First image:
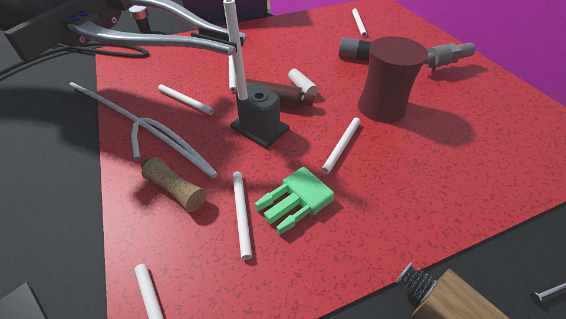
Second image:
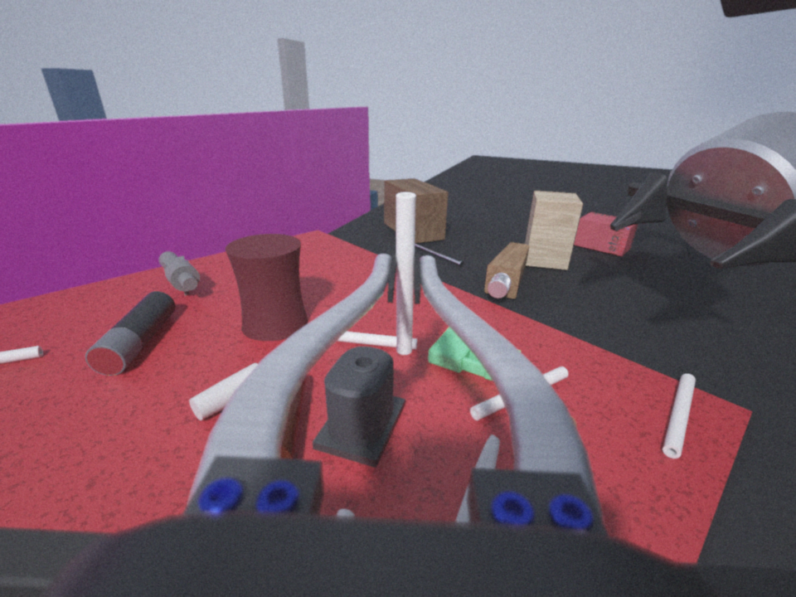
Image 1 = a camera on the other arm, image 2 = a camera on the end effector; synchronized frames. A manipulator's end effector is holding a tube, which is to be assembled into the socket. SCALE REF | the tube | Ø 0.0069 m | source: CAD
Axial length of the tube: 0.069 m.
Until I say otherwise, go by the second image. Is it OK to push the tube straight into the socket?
No. Tilt the tube's back end 2.2° farther from the camera, pivoting on its tip. Move the tube 18.3 mm left and 4.9 mm farther from the camera. Then push it straight in.
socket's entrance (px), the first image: (259, 95)
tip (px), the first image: (243, 97)
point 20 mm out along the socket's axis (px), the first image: (257, 74)
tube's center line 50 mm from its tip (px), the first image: (233, 31)
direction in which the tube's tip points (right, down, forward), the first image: [0.03, 0.69, 0.72]
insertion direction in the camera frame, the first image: [0.00, 0.67, 0.74]
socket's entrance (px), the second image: (363, 362)
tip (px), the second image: (404, 349)
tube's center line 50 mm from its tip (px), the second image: (405, 244)
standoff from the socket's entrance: 10.2 mm
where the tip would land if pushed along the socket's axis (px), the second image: (403, 368)
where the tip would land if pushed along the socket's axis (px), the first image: (244, 108)
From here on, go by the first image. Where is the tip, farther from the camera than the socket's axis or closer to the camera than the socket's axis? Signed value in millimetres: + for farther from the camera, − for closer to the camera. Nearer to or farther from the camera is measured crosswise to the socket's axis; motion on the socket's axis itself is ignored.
-14.4
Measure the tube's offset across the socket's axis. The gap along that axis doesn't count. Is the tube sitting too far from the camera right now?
No
